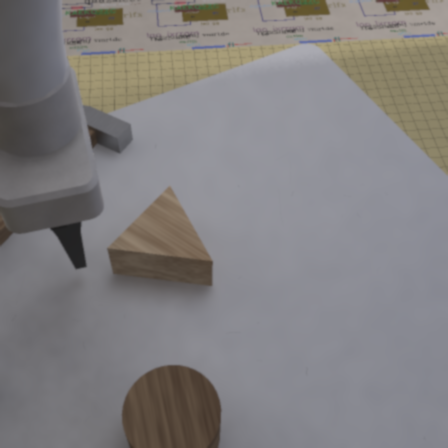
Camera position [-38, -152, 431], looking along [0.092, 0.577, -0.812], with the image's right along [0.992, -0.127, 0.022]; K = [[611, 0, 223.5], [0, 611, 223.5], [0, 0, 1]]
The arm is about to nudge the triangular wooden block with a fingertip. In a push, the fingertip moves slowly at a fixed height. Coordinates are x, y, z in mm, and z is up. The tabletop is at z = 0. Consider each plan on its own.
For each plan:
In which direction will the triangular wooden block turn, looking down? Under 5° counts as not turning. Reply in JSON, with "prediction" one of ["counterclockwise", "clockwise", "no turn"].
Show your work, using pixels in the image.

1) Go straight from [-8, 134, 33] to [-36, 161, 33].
Center of mass: [164, 243]
Path: [205, 222] to [167, 199]
Looking along the push, its line passes 28 mm right of the center of mass.
Pushing on the right turns it counterclockwise.
Answer: {"prediction": "counterclockwise"}

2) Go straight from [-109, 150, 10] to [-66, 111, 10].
Center of mass: [164, 243]
Path: [83, 234] to [137, 269]
Looking along the push, its line passes 28 mm right of the center of mass.
Pushing on the right turns it counterclockwise.
Answer: {"prediction": "counterclockwise"}

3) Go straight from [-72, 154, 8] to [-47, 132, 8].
Center of mass: [164, 243]
Path: [127, 228] to [158, 246]
Looking along the push, its line passes 1 mm left of the center of mass.
That leaves almost no lever to turn it.
Answer: {"prediction": "no turn"}

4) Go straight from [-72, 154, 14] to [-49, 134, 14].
Center of mass: [164, 243]
Path: [126, 224] to [155, 240]
Looking along the push, its line passes 1 mm left of the center of mass.
That leaves almost no lever to turn it.
Answer: {"prediction": "no turn"}

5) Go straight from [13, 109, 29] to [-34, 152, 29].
Center of mass: [164, 243]
Path: [234, 249] to [171, 211]
Looking along the push, its line passes 24 mm right of the center of mass.
Pushing on the right turns it counterclockwise.
Answer: {"prediction": "counterclockwise"}

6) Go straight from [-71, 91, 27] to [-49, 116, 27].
Center of mass: [164, 243]
Path: [129, 280] to [156, 250]
Looking along the push, its line passes 2 mm right of the center of mass.
That leaves almost no lever to turn it.
Answer: {"prediction": "no turn"}

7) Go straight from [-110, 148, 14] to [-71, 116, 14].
Center of mass: [164, 243]
Path: [80, 233] to [130, 261]
Looking along the push, its line passes 26 mm right of the center of mass.
Pushing on the right turns it counterclockwise.
Answer: {"prediction": "counterclockwise"}

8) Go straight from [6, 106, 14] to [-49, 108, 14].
Center of mass: [164, 243]
Path: [226, 263] to [158, 268]
Looking along the push, its line passes 19 mm left of the center of mass.
Pushing on the left turns it clockwise.
Answer: {"prediction": "clockwise"}
